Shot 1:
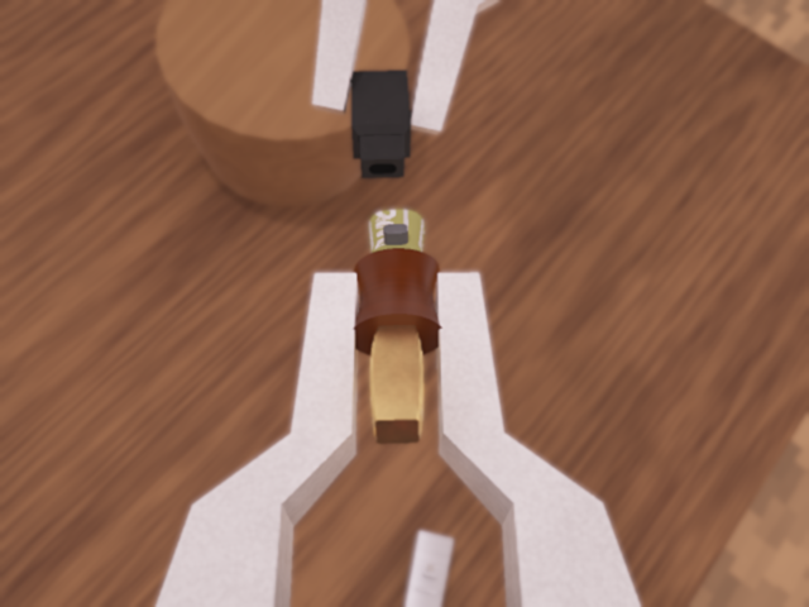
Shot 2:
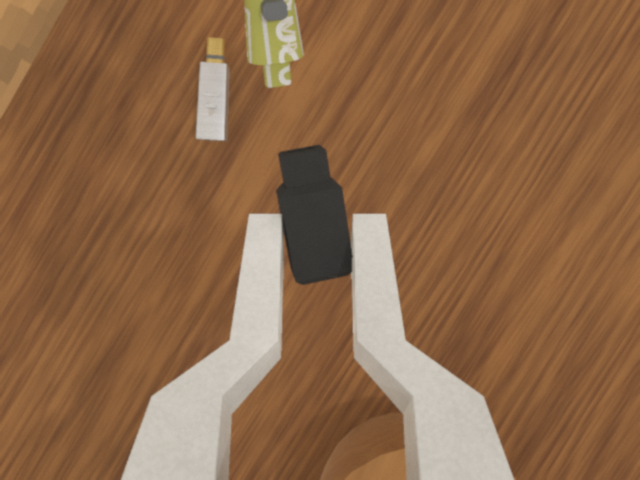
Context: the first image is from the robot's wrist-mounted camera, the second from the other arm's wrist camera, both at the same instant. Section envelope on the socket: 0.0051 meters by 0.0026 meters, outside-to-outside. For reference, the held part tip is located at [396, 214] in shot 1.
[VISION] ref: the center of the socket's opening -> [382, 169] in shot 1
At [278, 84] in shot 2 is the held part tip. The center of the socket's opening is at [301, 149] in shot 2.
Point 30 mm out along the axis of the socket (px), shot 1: [388, 302]
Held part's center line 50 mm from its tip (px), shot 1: [397, 421]
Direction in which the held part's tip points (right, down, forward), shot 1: [-0.01, -0.59, 0.81]
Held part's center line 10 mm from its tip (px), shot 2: [272, 24]
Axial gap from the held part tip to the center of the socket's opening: 11.8 mm
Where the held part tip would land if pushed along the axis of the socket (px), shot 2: [290, 152]
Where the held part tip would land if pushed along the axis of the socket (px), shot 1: [393, 166]
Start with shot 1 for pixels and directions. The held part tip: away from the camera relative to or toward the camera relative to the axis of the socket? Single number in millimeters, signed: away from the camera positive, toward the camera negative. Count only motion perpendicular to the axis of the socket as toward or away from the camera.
-0.6
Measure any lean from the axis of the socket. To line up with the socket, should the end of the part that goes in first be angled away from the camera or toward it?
toward
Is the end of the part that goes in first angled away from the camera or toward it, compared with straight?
away
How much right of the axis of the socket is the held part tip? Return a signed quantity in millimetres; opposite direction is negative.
2.0
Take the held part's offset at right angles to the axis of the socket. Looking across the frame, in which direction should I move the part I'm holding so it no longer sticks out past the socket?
To the left.
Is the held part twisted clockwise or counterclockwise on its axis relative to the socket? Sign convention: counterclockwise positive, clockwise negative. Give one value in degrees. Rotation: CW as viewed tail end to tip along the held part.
2
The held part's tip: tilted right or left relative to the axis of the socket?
Right
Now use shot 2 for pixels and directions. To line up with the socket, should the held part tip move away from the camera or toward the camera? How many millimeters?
Away, 0.8 mm
